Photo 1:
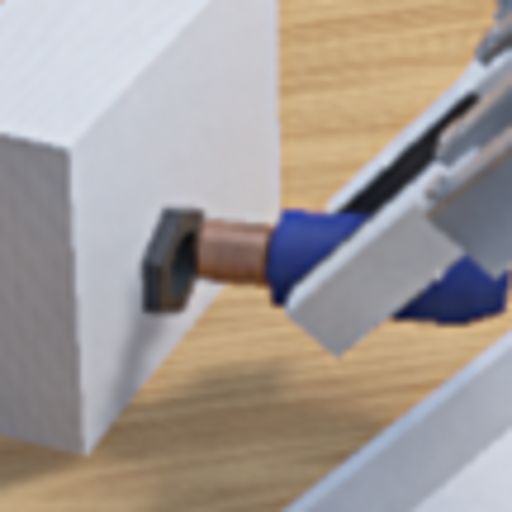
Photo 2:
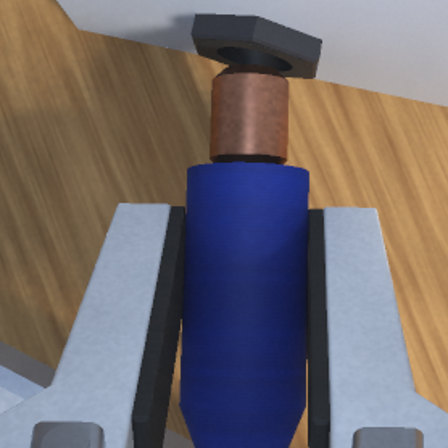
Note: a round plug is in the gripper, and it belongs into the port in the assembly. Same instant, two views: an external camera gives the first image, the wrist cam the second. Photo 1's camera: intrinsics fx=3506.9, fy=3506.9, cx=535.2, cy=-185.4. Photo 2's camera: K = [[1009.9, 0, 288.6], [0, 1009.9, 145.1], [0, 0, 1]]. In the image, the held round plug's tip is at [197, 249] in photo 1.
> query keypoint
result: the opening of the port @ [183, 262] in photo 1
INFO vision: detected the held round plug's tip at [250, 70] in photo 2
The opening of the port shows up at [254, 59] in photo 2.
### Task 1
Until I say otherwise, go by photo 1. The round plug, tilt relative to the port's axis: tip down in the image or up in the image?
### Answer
down
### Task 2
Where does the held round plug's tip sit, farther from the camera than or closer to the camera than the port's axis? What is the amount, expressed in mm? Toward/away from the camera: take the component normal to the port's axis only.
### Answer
closer, 1.9 mm
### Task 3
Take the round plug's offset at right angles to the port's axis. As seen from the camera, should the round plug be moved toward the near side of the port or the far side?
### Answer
far
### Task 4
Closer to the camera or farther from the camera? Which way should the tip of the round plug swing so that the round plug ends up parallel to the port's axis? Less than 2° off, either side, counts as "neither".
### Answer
farther
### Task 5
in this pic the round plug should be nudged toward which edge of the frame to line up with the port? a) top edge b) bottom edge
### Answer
b
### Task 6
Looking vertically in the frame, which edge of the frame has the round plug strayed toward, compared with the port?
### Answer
The top edge
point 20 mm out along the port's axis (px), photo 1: [294, 288]
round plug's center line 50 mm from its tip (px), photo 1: [495, 280]
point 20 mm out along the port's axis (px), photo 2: [223, 196]
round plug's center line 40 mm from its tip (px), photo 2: [243, 366]
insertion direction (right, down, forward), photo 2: [0.21, -0.97, 0.16]
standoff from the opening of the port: 2.5 mm
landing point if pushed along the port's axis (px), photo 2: [254, 53]
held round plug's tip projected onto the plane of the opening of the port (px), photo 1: [183, 245]
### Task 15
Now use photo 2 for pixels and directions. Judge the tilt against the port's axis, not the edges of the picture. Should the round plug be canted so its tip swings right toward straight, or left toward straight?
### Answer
Right
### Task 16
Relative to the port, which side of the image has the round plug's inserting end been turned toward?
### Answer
Left
